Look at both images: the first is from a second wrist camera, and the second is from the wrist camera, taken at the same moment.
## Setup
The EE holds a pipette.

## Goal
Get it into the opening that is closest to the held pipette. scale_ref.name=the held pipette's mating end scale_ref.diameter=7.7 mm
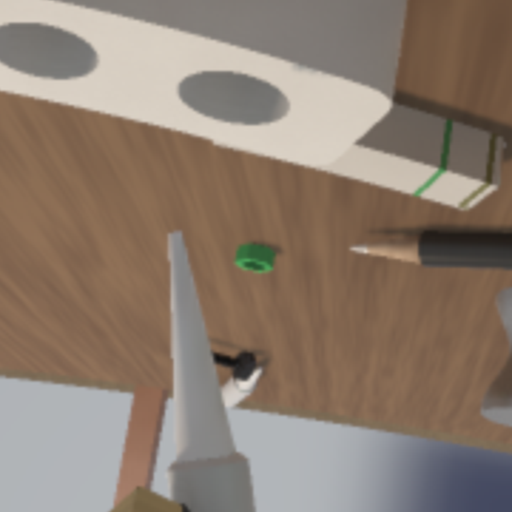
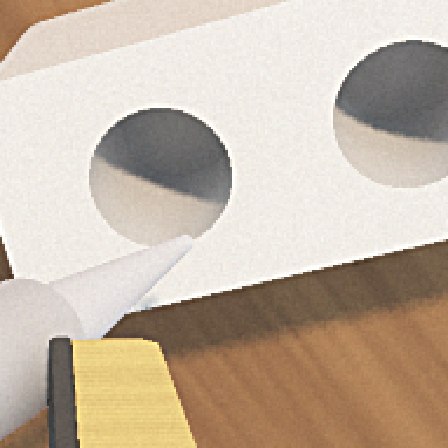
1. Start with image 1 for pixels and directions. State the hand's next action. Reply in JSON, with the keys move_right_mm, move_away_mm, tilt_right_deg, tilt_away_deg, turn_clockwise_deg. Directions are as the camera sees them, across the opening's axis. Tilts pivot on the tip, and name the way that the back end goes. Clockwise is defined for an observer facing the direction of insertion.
{"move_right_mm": 3.8, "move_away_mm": 1.9, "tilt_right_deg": -19, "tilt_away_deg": -10, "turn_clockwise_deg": 0}
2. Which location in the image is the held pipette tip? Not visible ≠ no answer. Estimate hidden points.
[175, 233]
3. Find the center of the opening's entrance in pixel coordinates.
[233, 98]
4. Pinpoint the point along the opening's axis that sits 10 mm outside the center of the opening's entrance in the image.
[220, 163]
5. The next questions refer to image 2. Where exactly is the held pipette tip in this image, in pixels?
[186, 242]
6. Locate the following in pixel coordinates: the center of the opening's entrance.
[160, 178]
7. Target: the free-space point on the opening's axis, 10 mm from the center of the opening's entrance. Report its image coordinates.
[151, 205]
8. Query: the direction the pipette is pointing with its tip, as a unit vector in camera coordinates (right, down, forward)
[0.52, -0.37, 0.77]
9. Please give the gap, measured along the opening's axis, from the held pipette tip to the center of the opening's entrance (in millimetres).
21.5 mm
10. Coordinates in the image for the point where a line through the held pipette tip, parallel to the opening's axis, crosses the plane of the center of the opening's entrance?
[200, 179]
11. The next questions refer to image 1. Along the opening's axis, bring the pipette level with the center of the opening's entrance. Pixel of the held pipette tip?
[206, 87]
